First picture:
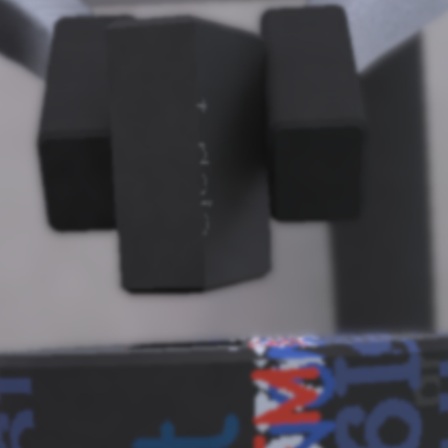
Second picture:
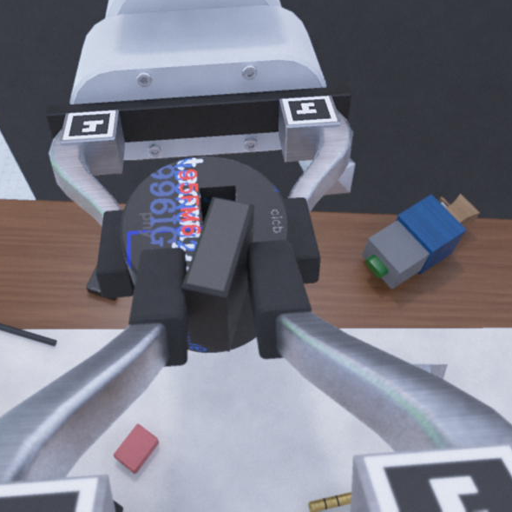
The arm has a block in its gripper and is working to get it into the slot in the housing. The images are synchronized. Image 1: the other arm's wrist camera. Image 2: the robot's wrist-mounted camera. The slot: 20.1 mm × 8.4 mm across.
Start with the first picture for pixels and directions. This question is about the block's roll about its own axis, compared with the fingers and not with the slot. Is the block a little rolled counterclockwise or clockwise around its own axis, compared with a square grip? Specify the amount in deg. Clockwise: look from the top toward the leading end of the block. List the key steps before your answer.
Across its leading end, its midline runs from (168, 287) to (234, 286)
Square in the fingers, that would run from (166, 288) to (236, 285)
So it's rolled about 18° clockwise
Answer: clockwise, 18°
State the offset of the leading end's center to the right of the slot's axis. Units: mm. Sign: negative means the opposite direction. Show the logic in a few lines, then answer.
Leading end at (201, 286), slot at (188, 344)
Gap along the axis ≈ 4.6 mm
Pushed straight in, it lands at (203, 339)
Its miss has a component of 15.5 px right
Scale that way ≈ 12.08 px/mm
Offset = 15.5 / 12.08 = 1.3 mm
Answer: 1.3
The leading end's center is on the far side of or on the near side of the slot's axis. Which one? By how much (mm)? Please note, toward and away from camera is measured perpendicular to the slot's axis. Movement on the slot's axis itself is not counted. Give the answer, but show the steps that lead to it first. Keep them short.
The first picture: leading end at (201, 286), slot at (188, 344)
The second picture: leading end at (223, 305), slot at (220, 224)
Let g be the gap along the axis, d the offset away from the first picture's camera, and s the offset to the right in the first picture
s ≈ 1.3 mm
In the first picture it looks 5.0 mm out along the axis: 1.0 g + 0.02 d = 5.0
In the second picture it looks -16.1 mm out along the axis: 0.52 g - 0.85 d - 0.04 s = -16.1
Solving: g = 4.6 mm, d = 21.7 mm
Answer: far side, 21.7 mm
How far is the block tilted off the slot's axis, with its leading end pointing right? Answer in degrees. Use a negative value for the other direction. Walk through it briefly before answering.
Leading end at (201, 286)
20 mm back along its center line: (191, 50)
If it were straight, that would be at (191, 53)
The difference has a component of 0.4 px left
At about 11.55 px/mm, that's 0.4 / 11.55 = 0.0 mm
Its top leans asin(0.0 / 20) = 0° that way
Answer: 0
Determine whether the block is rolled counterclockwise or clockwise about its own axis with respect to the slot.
clockwise
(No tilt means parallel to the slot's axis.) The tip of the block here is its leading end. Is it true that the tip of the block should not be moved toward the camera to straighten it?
No
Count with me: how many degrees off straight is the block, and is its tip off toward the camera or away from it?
5 degrees, away from the camera.
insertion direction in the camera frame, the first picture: [0.04, 0.98, 0.17]
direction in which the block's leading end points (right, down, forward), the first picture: [0.04, 0.96, 0.26]
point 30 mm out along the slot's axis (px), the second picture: (215, 136)
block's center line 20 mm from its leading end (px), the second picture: (219, 248)
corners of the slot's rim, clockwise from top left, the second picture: (199, 188), (235, 185), (242, 262), (203, 265)
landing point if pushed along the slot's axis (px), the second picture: (223, 314)
